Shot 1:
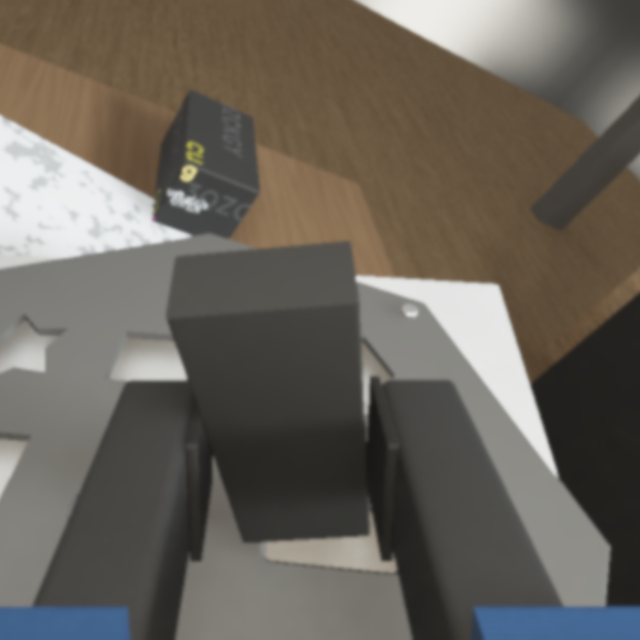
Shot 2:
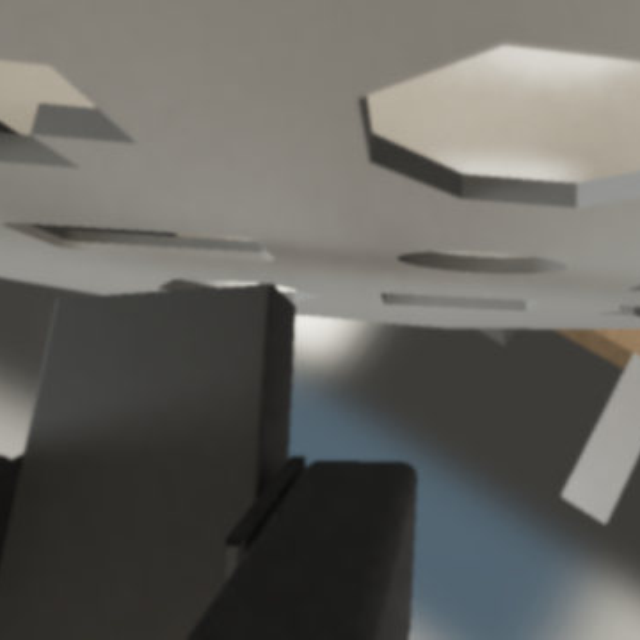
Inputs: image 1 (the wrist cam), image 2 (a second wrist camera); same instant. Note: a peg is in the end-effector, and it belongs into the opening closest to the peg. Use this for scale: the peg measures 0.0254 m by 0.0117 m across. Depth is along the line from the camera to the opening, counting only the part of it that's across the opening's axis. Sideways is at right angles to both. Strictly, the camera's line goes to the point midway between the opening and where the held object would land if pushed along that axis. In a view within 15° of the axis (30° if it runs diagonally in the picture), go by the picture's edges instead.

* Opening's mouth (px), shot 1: (331, 531)
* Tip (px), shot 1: (304, 509)
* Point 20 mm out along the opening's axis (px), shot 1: (336, 471)
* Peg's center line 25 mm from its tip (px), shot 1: (292, 445)
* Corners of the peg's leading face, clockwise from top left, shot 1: (244, 485), (363, 477), (370, 536), (242, 543)
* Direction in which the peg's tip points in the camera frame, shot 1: [0.11, 0.77, 0.62]
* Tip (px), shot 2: (186, 303)
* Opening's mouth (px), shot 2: (151, 243)
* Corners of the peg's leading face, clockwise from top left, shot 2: (54, 298), (272, 283), (297, 307), (107, 321)
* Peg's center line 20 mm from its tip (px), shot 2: (165, 467)
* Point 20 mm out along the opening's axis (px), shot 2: (120, 398)
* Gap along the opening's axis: 7.9 mm
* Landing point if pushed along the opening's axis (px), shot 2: (196, 245)
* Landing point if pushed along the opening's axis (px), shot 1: (303, 532)
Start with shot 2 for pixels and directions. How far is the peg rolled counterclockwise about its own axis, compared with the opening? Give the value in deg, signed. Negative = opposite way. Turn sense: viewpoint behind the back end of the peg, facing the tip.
5.8
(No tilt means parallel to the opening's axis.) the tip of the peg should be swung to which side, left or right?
right
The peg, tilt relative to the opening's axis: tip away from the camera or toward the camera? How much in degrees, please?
Away, 10.0°
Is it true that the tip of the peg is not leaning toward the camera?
Yes
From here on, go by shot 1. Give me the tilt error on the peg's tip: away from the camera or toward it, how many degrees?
Away from the camera, 8.7°
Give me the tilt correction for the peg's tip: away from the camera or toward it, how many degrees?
Toward the camera, 8.7°
